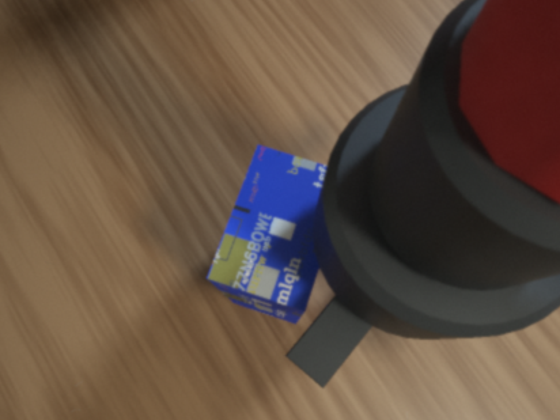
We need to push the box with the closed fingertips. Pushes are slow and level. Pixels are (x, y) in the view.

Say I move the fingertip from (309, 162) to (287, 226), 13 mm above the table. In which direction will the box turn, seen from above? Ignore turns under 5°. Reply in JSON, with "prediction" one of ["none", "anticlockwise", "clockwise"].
{"prediction": "none"}
